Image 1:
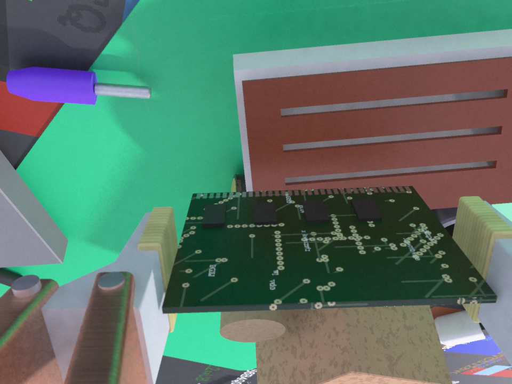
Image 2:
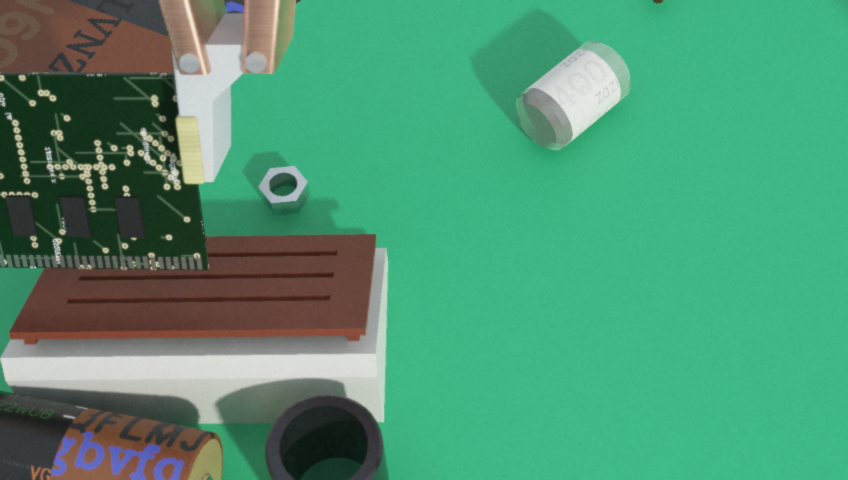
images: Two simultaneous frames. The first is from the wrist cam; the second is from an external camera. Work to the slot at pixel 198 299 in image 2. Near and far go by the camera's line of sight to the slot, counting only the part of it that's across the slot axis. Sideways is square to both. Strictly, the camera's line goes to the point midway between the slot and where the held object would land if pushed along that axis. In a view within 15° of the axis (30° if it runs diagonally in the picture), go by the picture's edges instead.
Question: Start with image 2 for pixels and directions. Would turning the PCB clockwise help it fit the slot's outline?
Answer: No.
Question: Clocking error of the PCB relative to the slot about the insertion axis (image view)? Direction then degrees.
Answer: CW 3 deg
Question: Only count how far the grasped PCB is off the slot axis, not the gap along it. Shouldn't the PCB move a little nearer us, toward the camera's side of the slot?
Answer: Yes
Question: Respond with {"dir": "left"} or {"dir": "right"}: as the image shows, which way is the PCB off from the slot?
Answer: {"dir": "left"}
